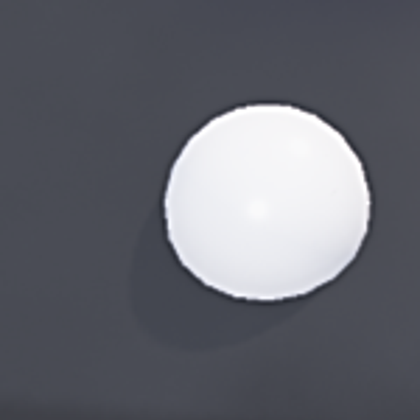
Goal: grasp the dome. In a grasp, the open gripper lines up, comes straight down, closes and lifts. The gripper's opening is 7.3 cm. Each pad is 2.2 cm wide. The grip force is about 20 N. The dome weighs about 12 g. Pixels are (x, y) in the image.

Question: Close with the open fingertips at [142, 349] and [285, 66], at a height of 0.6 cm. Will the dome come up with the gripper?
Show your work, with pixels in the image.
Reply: Way in: clear.
The fingers overlap it by 1.6 cm from their tips.
Width at the pads: 4.1 cm
Once gripped, the pads press on it about 15° from head-on.
Weight: about 12 g
Center of mass: [265, 186], 0.9 cm horizontally from the middle of where it's gripped
The pads can hold that.
Answer: Yes
